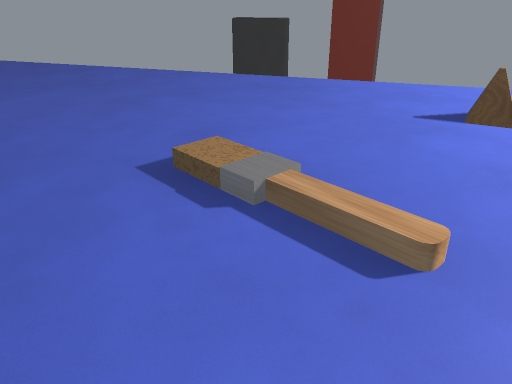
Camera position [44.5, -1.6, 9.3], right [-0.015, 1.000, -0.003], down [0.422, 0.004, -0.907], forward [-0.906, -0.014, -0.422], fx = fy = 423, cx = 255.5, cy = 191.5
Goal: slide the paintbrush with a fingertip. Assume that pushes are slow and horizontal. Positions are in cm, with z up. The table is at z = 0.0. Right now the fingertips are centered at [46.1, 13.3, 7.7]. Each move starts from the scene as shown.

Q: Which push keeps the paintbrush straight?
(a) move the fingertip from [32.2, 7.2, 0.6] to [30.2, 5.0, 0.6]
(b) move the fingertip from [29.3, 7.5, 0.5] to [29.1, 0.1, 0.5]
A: (a)

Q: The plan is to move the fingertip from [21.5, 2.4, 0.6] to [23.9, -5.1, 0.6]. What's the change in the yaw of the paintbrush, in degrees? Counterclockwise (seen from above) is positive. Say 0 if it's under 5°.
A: 29

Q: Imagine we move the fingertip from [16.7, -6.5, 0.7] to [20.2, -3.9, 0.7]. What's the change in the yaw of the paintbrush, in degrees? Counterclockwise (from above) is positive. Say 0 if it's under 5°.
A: 0

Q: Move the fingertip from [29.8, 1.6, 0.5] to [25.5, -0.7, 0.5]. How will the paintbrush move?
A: It slides, and turns counterclockwise by about 10° (seen from above).

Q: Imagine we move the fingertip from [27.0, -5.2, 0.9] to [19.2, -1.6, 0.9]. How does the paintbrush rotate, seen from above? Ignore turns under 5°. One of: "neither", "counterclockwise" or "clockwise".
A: clockwise

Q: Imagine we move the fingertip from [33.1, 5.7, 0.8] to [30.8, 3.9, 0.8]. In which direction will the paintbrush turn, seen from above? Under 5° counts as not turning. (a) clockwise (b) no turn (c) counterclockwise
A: b

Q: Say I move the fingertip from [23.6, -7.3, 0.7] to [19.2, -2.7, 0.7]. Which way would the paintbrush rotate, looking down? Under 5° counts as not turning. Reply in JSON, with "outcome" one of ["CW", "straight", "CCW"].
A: {"outcome": "CW"}

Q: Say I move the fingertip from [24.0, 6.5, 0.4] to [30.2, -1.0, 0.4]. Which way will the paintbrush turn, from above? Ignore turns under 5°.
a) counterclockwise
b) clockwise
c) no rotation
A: b

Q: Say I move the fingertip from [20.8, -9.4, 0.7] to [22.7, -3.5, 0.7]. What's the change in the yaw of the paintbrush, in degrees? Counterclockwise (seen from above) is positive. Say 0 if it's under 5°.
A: -13

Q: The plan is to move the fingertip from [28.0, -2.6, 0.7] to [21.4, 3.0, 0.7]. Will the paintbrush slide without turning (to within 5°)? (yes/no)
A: no

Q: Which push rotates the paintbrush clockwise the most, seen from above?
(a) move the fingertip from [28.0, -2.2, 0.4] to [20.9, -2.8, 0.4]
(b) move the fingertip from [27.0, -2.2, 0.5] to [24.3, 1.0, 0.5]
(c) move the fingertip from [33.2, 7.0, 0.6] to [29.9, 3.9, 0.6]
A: (a)
